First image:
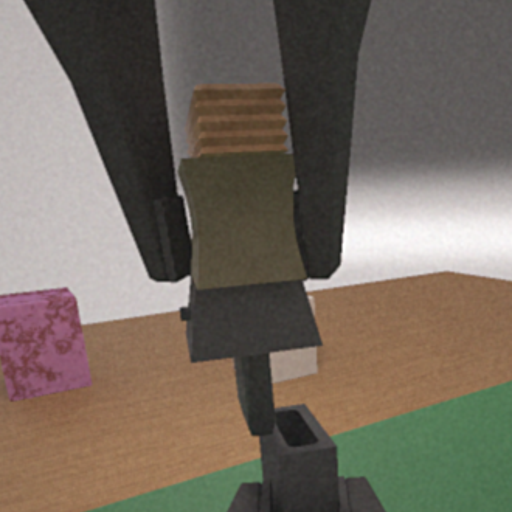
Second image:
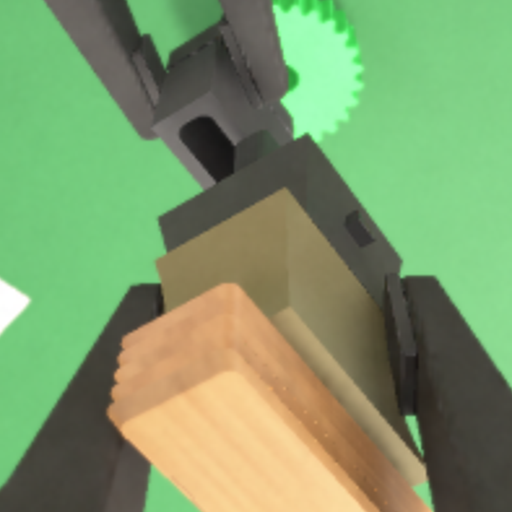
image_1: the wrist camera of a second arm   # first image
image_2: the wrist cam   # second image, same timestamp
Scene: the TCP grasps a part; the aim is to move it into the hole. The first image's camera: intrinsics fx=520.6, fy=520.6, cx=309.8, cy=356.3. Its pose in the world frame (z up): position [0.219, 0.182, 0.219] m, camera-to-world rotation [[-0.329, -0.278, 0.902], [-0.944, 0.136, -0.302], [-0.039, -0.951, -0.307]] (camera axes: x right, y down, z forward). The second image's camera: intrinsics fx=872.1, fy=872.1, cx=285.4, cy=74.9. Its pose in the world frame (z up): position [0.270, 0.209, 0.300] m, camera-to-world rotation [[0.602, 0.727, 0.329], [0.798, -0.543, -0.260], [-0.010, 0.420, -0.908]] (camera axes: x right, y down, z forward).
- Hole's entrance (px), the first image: (293, 426)
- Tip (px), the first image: (256, 421)
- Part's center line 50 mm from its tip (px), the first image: (235, 207)
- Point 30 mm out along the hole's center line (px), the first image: (284, 300)
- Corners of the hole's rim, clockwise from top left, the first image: (269, 412), (296, 408), (321, 443), (288, 448)
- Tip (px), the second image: (279, 169)
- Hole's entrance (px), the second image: (226, 165)
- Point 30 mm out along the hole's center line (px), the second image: (216, 274)
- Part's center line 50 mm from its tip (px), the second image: (285, 378)
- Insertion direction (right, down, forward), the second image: [-0.01, -0.44, 0.90]
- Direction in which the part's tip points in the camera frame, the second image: [-0.02, -0.44, 0.90]
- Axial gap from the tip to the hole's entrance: 0 mm
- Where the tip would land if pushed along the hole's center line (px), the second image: (279, 168)
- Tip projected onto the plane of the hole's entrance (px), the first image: (257, 422)

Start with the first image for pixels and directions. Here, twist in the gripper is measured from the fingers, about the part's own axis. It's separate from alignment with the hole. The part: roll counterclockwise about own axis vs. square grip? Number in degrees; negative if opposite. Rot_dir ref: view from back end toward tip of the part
31

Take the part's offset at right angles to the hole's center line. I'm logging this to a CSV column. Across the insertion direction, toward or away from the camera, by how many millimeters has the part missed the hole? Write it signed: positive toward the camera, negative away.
-5

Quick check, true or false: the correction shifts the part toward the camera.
True

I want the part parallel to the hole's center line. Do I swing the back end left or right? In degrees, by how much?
Right, 1°

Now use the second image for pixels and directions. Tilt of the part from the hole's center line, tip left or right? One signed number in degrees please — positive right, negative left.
0
